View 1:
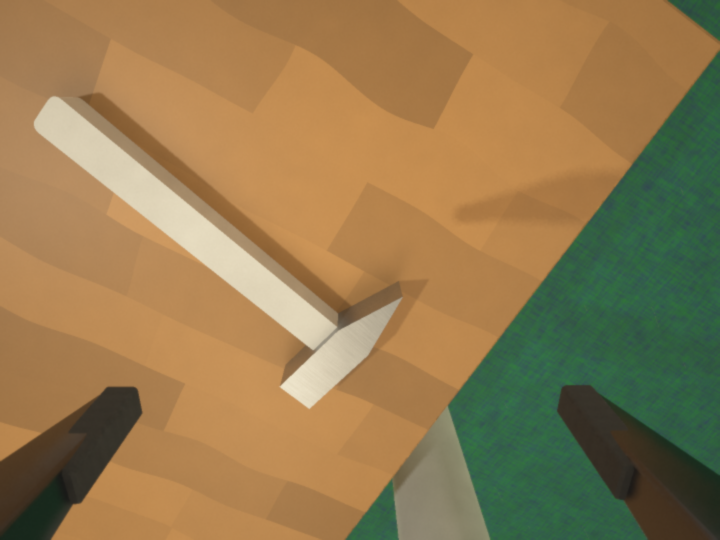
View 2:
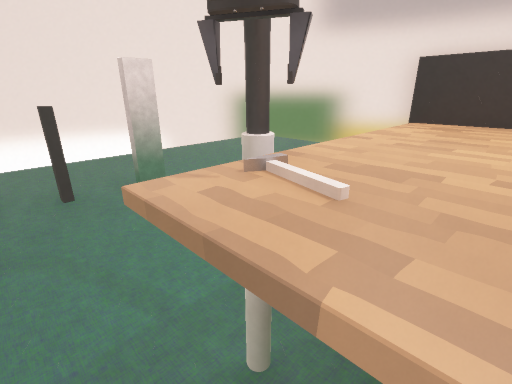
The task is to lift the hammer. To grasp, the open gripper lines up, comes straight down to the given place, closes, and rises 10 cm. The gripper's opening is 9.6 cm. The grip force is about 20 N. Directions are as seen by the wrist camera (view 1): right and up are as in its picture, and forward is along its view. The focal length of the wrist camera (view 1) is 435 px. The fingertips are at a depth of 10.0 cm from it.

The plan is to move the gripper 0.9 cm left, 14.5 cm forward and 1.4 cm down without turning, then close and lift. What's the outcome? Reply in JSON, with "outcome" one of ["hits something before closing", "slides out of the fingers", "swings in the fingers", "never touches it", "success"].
{"outcome": "success"}

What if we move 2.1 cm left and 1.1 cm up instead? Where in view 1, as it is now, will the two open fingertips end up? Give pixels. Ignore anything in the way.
(50, 350) and (468, 349)

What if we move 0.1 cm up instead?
(141, 396) and (558, 394)

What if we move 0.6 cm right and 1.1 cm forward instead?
(184, 387) and (561, 386)

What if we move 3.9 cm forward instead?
(203, 363) and (502, 362)

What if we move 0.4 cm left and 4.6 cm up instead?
(122, 197) and (539, 199)

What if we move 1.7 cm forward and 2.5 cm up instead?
(173, 288) and (529, 289)
